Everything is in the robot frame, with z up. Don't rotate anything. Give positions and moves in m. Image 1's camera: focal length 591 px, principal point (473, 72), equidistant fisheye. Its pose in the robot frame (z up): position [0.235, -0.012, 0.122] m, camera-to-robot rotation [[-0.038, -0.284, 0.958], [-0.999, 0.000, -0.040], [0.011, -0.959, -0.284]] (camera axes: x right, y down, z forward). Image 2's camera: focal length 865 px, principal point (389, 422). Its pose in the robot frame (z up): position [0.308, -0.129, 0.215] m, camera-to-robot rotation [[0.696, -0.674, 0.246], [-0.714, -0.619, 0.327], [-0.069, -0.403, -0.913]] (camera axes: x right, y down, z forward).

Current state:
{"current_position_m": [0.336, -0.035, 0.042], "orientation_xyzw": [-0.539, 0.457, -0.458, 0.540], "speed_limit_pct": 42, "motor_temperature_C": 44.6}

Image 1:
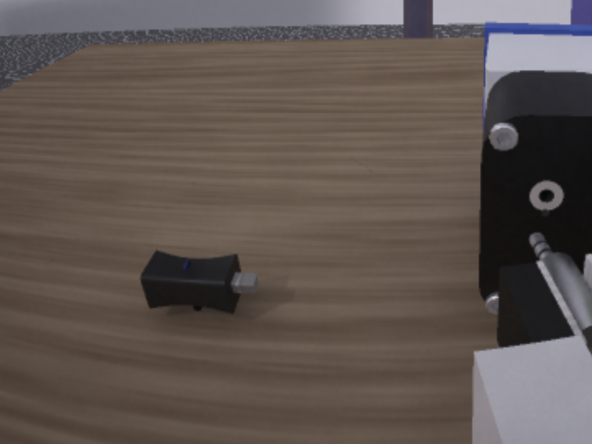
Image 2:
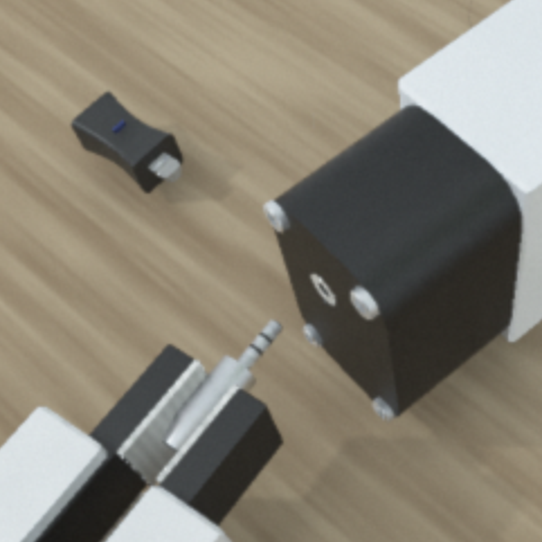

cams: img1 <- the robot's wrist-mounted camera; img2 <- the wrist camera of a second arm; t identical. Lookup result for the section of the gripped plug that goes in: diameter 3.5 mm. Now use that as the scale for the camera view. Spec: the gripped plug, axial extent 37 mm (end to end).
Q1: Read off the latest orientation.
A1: [-0.539, 0.457, -0.458, 0.540]

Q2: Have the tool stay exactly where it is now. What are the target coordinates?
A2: [0.336, -0.035, 0.042]
